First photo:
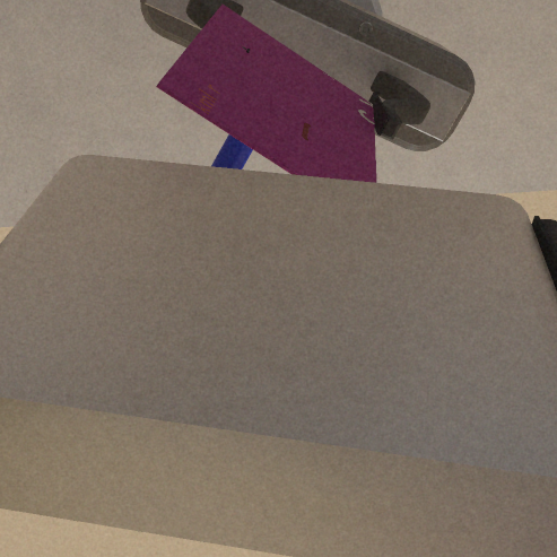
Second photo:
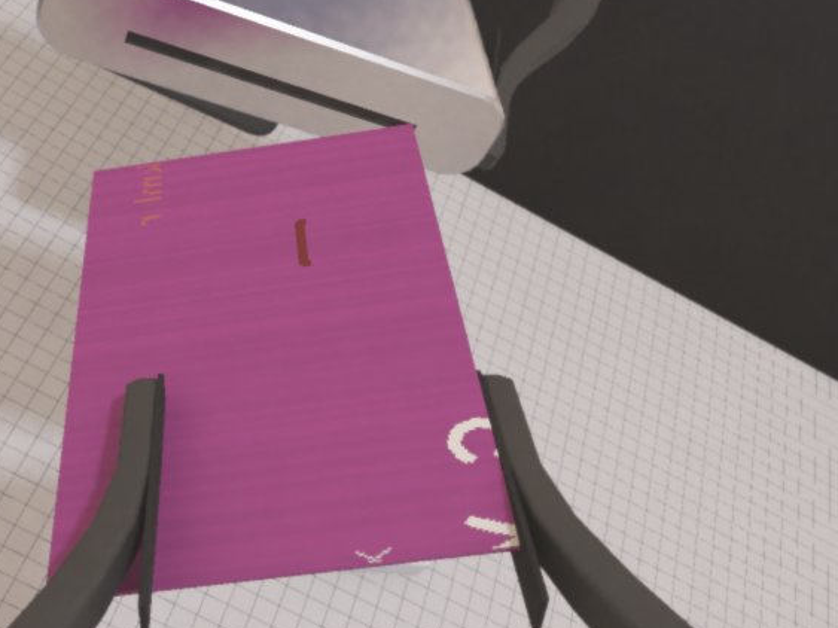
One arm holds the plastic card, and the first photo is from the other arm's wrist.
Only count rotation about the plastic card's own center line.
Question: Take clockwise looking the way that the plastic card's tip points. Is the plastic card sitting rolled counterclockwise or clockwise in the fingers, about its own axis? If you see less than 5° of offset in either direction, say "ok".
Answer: Counterclockwise
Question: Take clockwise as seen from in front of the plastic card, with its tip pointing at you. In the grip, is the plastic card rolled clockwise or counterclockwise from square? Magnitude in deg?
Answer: Clockwise, 8.4°
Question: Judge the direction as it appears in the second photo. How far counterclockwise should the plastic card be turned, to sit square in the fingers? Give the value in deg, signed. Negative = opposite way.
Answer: -8.4
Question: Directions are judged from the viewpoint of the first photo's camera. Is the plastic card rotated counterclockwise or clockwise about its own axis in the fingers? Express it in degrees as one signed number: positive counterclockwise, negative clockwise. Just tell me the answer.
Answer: -8.4
